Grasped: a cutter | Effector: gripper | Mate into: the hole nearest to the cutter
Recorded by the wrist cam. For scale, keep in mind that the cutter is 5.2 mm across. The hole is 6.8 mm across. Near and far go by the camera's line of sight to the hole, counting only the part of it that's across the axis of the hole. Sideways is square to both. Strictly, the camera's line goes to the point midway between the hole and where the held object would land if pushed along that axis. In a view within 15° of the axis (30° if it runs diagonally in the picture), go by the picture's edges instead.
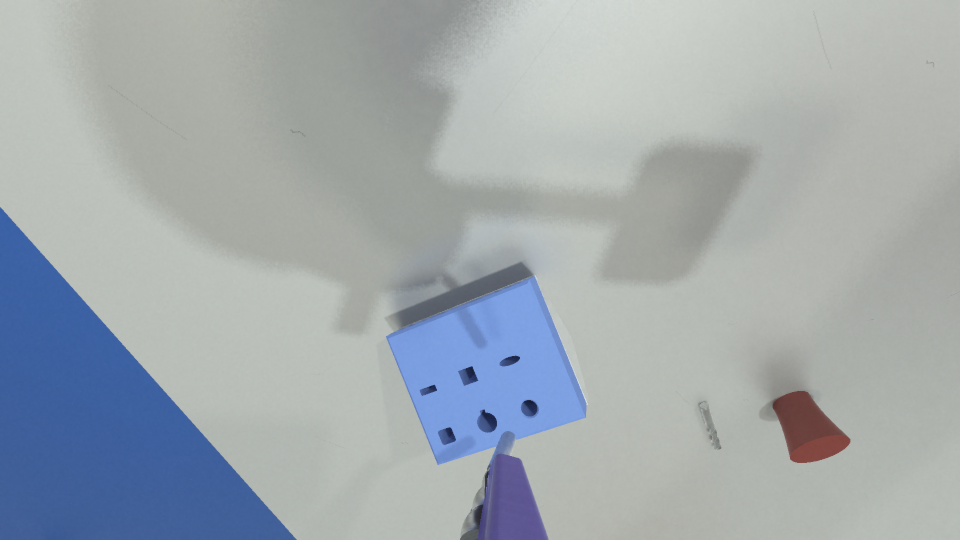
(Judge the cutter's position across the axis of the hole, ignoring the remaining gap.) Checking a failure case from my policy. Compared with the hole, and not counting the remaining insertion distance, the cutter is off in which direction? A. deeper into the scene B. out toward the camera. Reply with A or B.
B
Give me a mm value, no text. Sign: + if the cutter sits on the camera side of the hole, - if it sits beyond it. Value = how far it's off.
2
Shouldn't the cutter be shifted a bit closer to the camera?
No
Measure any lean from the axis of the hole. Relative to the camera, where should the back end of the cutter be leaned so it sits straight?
Away from the camera
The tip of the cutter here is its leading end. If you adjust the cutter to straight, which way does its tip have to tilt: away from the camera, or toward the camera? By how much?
Toward the camera, 5 degrees
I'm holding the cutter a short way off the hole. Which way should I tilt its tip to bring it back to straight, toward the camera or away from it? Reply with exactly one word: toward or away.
toward
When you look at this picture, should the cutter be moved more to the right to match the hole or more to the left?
right
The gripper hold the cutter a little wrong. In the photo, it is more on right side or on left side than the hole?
Left side
